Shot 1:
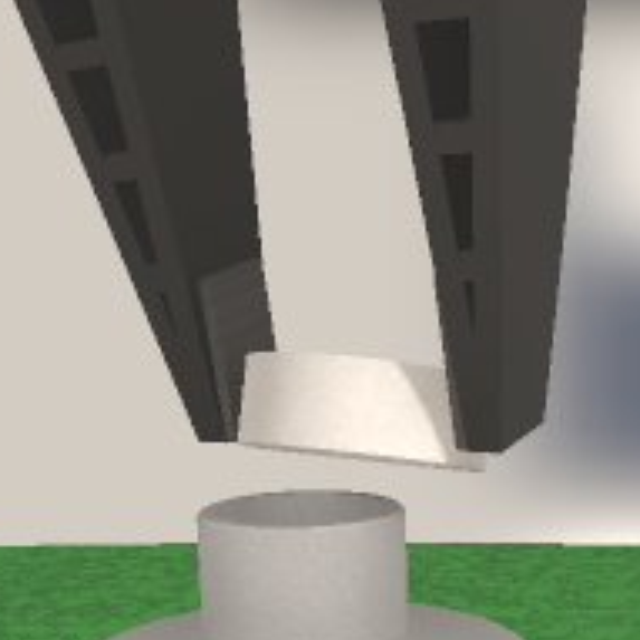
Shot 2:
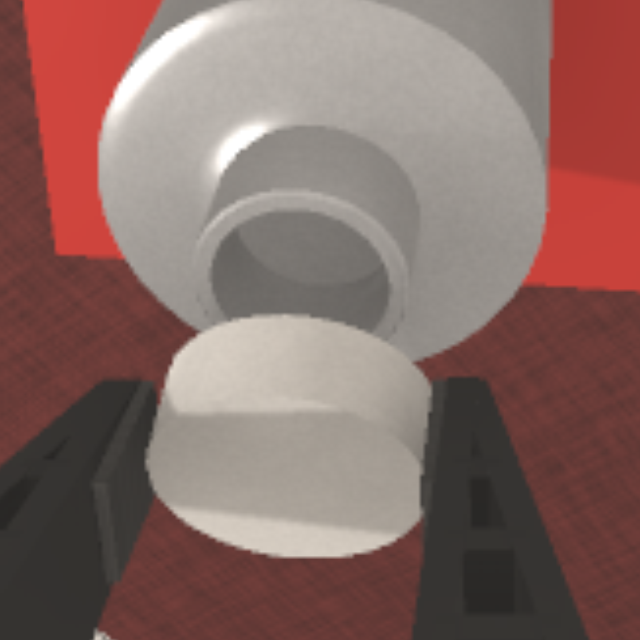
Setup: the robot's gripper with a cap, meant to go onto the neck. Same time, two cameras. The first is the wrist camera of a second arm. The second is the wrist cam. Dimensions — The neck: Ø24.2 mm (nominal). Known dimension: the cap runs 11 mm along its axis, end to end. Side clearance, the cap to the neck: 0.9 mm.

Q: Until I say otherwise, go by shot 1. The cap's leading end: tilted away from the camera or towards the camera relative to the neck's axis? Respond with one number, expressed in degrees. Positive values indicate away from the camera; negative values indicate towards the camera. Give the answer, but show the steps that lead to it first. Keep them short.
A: If it were straight, the cap would be seen about 81° from end-on
It's seen about 91° from end-on
Its rear end leans 91 - 81 = 10° away from the camera, so its leading end points towards the camera
Answer: -10
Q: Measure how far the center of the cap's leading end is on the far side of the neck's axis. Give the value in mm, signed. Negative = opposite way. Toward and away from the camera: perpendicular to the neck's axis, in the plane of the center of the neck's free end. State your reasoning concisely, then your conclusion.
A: Shot 1: leading end at [361, 458], neck at [300, 507]
Shot 2: leading end at [303, 400], neck at [300, 284]
Let g be the gap along the axis, d the offset away from shot 1's camera, and s the offset to the right in shot 1
s ≈ 7.4 mm
In shot 1 it looks 5.8 mm out along the axis: 0.98 g + 0.18 d = 5.8
In shot 2 it looks 3.5 mm across the axis (right is positive): 0.75 d - 0.66 s = 3.5
Solving: g = 3.9 mm, d = 11.2 mm
Answer: 11.2
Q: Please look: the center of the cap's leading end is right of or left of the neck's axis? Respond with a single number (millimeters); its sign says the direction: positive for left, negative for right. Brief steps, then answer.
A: Leading end at [361, 458], neck at [300, 507]
Gap along the axis ≈ 3.9 mm
Pushed straight on, it lands at [362, 489]
Its miss has a component of 61.8 px right
Scale that way ≈ 8.41 px/mm
Offset = 61.8 / 8.41 = 7.3 mm
Answer: -7.3
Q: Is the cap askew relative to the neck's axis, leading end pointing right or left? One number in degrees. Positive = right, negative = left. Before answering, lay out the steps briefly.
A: Leading end at [361, 458]
10 mm back along its center line: [370, 377]
If it were straight, that would be at [359, 377]
The difference has a component of 11.3 px right
At about 8.25 px/mm, that's 11.3 / 8.25 = 1.4 mm
Its rear end leans asin(1.4 / 10) = 8° that way, so its leading end points left
Answer: -8
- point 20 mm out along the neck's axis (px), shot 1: [295, 335]
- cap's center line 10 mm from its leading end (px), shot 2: [289, 474]
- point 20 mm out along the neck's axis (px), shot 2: [270, 402]
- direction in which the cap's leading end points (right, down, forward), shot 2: [0.05, -0.71, 0.70]
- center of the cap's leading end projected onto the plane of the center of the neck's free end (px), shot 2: [308, 378]
